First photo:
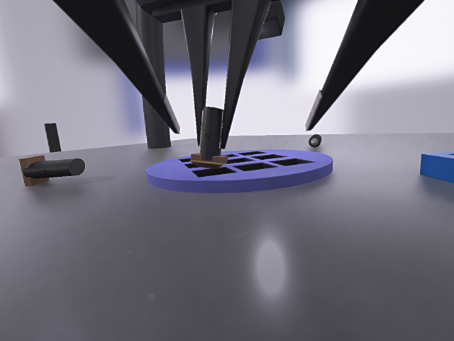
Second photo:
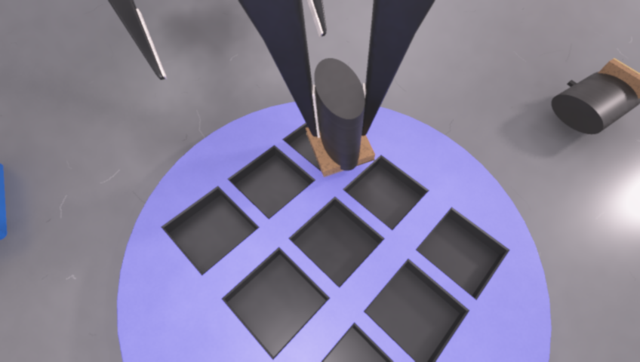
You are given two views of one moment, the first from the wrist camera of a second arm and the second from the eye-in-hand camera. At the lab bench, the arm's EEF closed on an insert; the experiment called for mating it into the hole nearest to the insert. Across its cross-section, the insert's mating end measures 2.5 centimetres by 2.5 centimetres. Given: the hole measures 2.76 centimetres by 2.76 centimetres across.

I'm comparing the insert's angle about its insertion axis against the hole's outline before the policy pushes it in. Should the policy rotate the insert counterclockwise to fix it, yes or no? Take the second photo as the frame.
Yes.

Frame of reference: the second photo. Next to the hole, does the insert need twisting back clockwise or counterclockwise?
counterclockwise

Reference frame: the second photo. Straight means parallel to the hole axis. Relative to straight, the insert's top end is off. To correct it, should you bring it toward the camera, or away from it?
away

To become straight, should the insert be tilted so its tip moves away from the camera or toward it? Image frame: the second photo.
It should be tilted so its tip moves toward the camera.

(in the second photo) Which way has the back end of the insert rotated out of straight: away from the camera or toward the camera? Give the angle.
Toward the camera, 7.9°

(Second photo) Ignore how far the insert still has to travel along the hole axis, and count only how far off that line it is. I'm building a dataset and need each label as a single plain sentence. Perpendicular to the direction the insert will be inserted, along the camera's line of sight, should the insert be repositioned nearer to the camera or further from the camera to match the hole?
It should be repositioned further from the camera.

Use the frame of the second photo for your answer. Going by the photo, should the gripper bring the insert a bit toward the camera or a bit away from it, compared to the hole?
A bit away from the camera, 7 mm.

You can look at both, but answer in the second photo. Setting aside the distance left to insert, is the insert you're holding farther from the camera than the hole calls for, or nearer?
Nearer

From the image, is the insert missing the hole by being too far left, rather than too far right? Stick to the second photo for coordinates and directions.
No

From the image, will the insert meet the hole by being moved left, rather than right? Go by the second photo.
Yes

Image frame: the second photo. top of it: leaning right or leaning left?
left

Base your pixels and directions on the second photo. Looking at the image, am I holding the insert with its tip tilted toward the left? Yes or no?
No

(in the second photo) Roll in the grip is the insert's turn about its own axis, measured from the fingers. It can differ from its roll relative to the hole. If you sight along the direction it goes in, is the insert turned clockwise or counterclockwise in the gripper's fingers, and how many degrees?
Counterclockwise, 19.9 degrees

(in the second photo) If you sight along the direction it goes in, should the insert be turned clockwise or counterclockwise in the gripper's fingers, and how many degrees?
Clockwise, 19.9 degrees

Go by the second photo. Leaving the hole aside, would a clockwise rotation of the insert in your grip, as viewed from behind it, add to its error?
No
